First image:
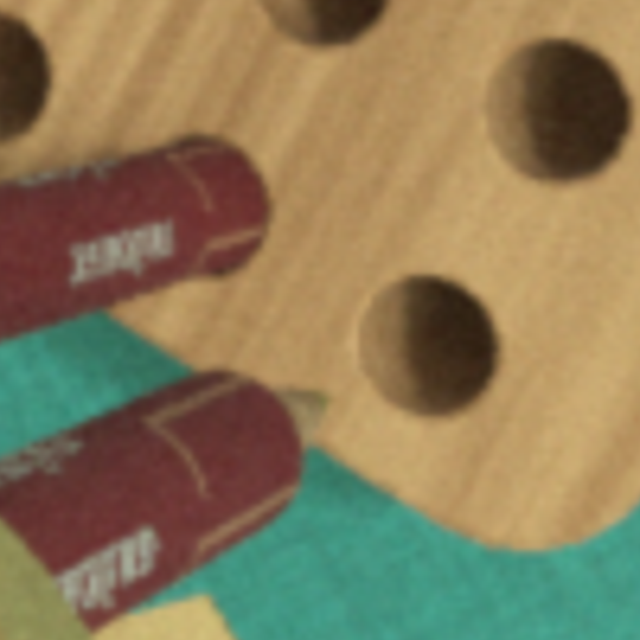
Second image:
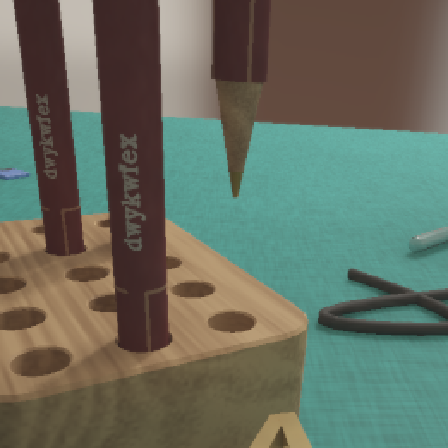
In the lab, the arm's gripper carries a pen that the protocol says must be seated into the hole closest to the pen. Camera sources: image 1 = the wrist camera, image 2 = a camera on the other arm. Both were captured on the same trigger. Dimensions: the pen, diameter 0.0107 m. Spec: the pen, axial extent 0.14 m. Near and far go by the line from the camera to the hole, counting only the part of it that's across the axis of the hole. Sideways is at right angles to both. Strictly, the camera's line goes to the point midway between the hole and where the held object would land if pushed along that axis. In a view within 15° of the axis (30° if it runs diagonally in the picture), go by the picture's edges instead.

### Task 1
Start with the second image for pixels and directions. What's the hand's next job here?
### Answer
It's lined up and straight, so slide it straight in.
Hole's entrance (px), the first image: [425, 346]
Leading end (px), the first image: [323, 400]
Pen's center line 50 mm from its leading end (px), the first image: [66, 534]
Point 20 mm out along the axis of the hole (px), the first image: [356, 381]
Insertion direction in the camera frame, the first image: [0.40, 0.01, 0.92]
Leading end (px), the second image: [235, 197]
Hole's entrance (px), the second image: [231, 320]
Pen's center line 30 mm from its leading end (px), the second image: [240, 36]
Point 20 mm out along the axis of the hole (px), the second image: [233, 238]
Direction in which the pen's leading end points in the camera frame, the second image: [-0.07, 0.87, 0.48]
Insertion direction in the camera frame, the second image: [-0.07, 0.88, 0.47]
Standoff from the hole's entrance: 0.0290 m
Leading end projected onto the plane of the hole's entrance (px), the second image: [231, 320]
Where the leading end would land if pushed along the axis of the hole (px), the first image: [426, 347]
